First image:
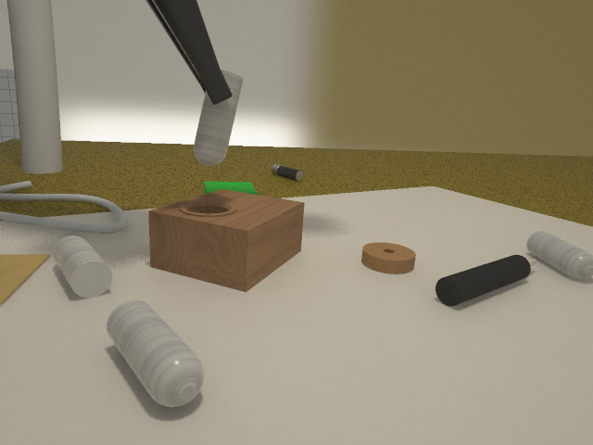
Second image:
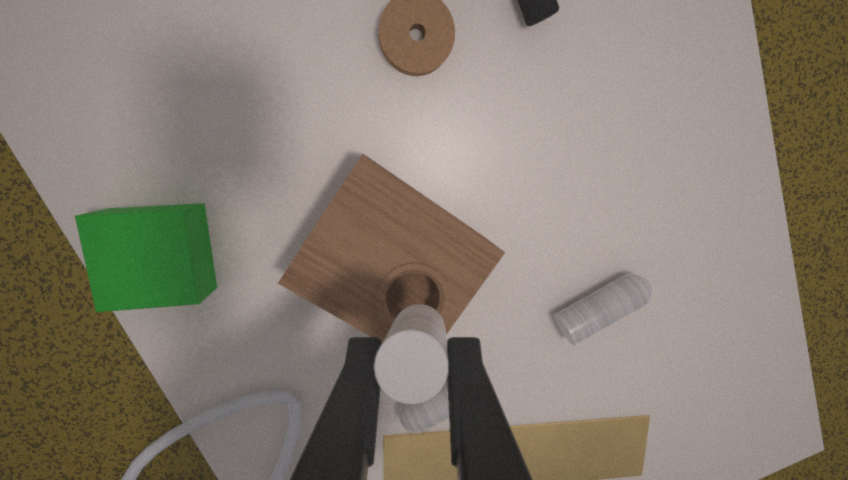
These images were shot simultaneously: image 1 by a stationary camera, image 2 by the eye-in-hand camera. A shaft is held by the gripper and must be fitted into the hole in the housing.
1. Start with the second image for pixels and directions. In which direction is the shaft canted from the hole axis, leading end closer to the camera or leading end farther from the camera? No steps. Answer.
farther
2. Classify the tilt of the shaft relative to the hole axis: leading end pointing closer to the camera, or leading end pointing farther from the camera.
farther
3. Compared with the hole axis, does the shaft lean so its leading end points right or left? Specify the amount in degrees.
right, 6 degrees
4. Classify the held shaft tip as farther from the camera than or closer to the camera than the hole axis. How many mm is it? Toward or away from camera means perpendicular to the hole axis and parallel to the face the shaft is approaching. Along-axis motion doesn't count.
farther, 1 mm
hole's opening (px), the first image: (208, 207)
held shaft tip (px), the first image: (206, 165)
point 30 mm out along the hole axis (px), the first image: (208, 156)
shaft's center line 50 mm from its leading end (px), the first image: (226, 78)
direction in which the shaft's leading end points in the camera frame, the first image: [-0.23, 0.97, 0.08]
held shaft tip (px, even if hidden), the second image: (420, 325)
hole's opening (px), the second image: (413, 300)
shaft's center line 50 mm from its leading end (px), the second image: (411, 365)
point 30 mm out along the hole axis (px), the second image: (422, 328)
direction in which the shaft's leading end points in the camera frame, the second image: [0.04, 0.00, 1.00]
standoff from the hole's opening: 25 mm
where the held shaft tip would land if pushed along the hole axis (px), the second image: (413, 302)
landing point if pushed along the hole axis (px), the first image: (206, 207)
